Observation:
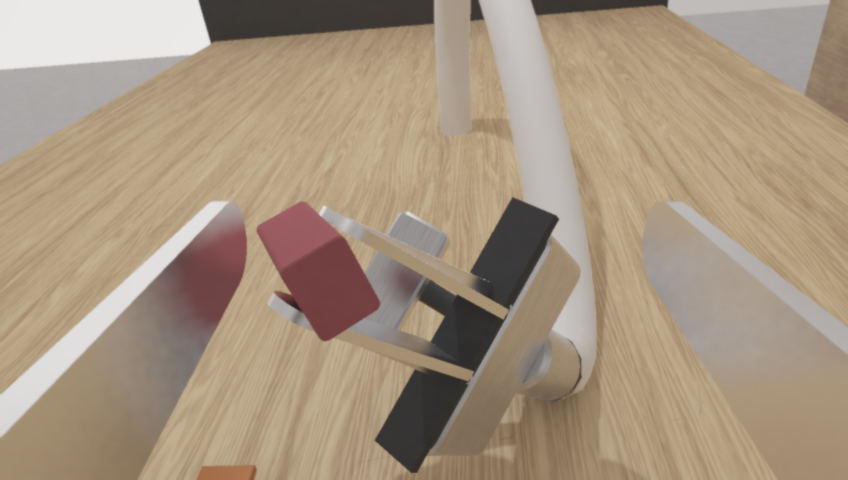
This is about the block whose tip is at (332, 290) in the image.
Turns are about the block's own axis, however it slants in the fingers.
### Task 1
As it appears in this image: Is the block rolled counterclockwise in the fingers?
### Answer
No

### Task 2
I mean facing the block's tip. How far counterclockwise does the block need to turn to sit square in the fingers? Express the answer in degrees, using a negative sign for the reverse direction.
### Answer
30

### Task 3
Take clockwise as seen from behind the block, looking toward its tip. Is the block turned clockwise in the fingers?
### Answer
No

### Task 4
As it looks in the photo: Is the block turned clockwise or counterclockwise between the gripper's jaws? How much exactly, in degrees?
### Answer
30 deg clockwise
